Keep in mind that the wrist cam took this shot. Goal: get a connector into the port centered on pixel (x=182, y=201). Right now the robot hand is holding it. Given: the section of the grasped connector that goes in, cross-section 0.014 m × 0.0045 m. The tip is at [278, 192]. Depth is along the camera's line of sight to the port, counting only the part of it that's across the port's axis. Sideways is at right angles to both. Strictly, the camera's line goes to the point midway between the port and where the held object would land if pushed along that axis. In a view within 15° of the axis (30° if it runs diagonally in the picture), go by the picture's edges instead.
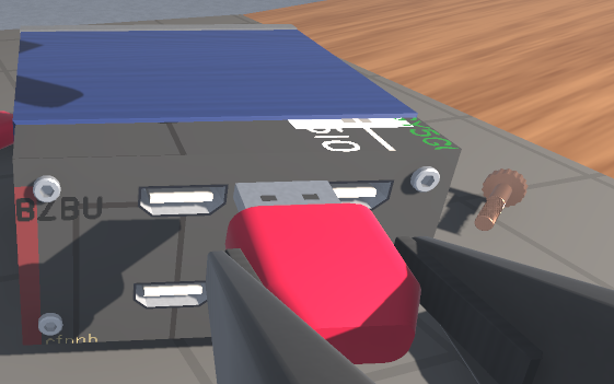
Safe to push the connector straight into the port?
No. Swing the connector's back end 5° right and 6° to the near side, pivoting on its tip. Move the connector 14 mm left and 1 mm to the far side. Then slide it straight in.
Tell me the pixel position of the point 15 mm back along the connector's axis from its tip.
[310, 258]
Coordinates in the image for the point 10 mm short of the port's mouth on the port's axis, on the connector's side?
[194, 231]
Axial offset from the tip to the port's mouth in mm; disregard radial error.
13 mm
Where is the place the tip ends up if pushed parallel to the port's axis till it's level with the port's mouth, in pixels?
[252, 156]
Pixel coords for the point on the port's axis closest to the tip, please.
[199, 241]
